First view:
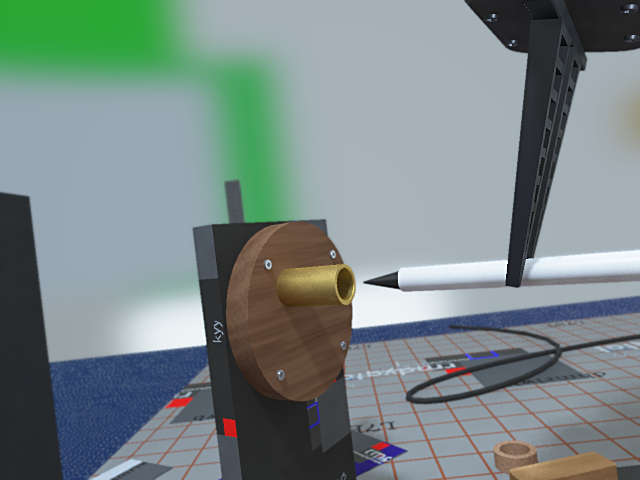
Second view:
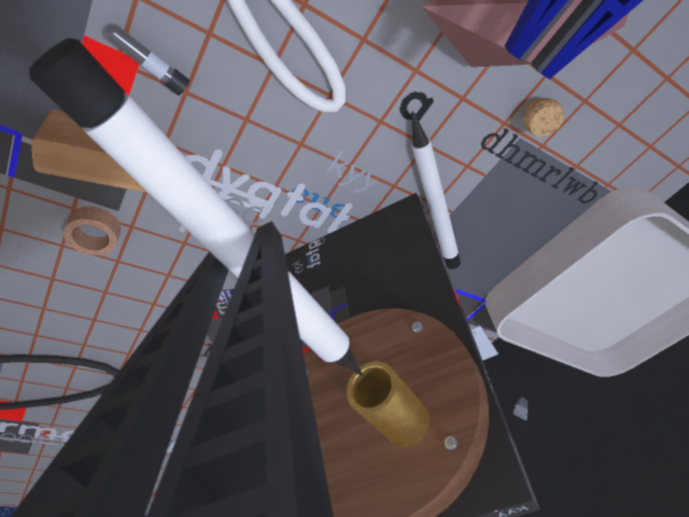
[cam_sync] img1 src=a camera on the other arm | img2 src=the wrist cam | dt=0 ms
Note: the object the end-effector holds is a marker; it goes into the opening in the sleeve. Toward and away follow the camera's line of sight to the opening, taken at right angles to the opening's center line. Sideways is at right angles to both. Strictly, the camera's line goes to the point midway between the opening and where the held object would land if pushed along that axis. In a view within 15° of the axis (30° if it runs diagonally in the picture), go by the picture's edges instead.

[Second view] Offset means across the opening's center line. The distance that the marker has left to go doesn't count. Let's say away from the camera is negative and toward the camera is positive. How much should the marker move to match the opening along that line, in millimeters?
-0.8 mm
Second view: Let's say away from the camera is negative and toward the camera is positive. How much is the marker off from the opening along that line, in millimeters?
+0.8 mm
